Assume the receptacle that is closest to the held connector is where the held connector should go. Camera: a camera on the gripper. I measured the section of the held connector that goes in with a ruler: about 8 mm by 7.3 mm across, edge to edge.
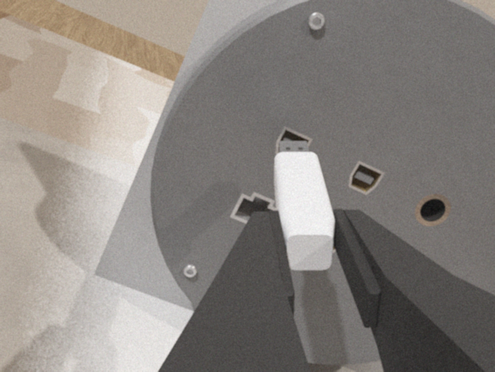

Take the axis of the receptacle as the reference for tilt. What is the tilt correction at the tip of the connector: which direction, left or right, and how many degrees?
Left, 4°

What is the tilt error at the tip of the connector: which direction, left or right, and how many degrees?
Right, 4°

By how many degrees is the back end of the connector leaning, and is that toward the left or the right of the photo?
4°, toward the left.

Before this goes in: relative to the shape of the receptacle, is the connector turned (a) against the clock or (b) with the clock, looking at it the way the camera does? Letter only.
a

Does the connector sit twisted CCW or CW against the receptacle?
It sits twisted 26° CCW.

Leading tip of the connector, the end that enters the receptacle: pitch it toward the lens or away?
Away

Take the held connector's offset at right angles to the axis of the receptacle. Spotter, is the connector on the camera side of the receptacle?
Yes
